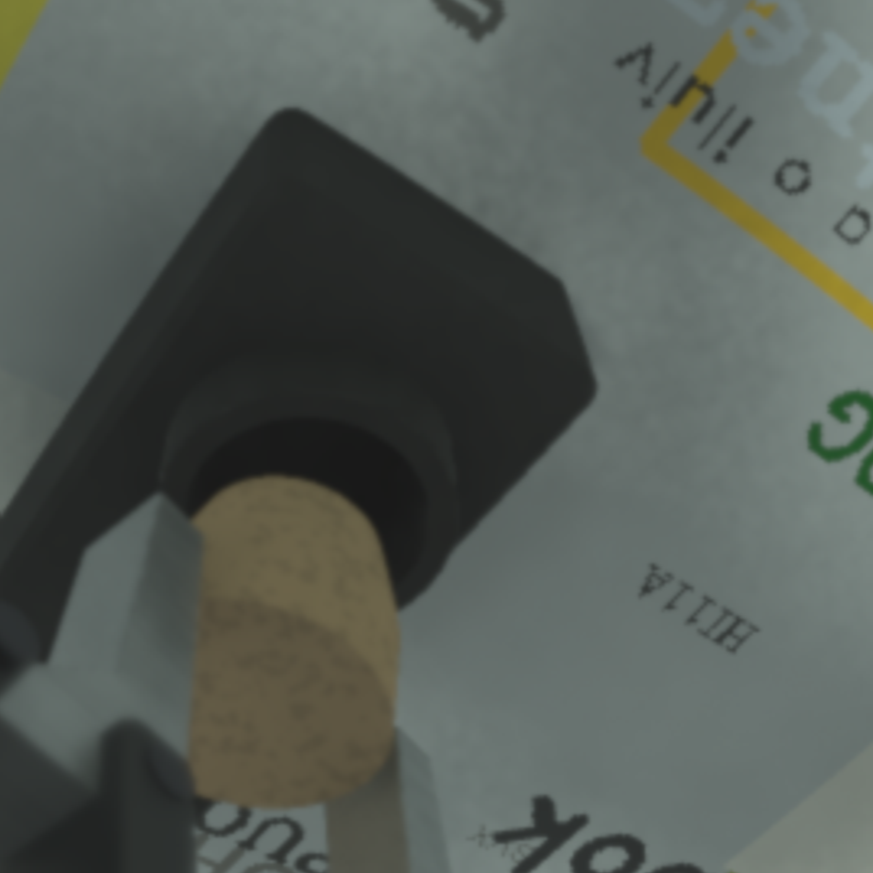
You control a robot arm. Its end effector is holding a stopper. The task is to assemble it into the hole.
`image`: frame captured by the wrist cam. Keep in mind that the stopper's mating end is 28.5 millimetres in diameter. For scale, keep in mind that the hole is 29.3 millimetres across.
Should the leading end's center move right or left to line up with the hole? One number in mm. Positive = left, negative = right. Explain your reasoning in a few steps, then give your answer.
Leading end at (287, 554), hole at (307, 522)
Gap along the axis ≈ 9.5 mm
Pushed straight in, it lands at (289, 505)
Its miss has a component of 17.9 px left
Scale that way ≈ 8.45 px/mm
Offset = 17.9 / 8.45 = 2.1 mm
=> -2.1
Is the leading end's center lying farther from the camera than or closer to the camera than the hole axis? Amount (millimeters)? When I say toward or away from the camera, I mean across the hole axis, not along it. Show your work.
Leading end at (287, 554), hole at (307, 522)
Gap along the axis ≈ 9.5 mm
Pushed straight in, it lands at (289, 505)
Its miss has a component of 15.9 px closer to the camera
Scale that way ≈ 6.88 px/mm
Offset = 15.9 / 6.88 = 2.3 mm
=> Closer, 2.3 mm
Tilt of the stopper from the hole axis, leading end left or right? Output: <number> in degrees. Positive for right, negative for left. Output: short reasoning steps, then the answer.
Leading end at (287, 554)
20 mm back along its center line: (252, 679)
If it were straight, that would be at (282, 673)
The difference has a component of 29.5 px left
At about 9.88 px/mm, that's 29.5 / 9.88 = 3.0 mm
Its tail end leans asin(3.0 / 20) = 9° that way, so its leading end points right
=> +9
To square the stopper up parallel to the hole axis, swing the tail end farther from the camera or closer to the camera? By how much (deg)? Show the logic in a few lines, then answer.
If it were straight, the stopper would be seen about 37° from end-on
It's seen about 41° from end-on
Its tail end leans 41 - 37 = 4° farther from the camera, so its leading end points closer to the camera
=> Closer, 4°
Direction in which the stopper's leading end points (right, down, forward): [0.19, -0.69, 0.70]
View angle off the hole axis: 36°
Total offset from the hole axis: 3.1 mm
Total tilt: 9°
